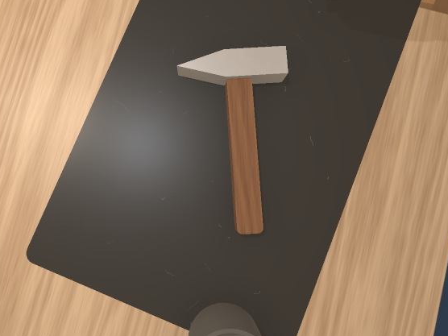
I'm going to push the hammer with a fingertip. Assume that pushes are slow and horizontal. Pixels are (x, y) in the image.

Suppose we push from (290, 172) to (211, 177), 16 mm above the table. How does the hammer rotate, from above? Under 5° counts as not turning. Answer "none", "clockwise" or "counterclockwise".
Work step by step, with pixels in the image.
In the image, it goes mostly left.
The center of mass is at (241, 74).
The push's line passes below the center of mass.
Pushing left, below the center of mass, turns it clockwise.
Answer: clockwise
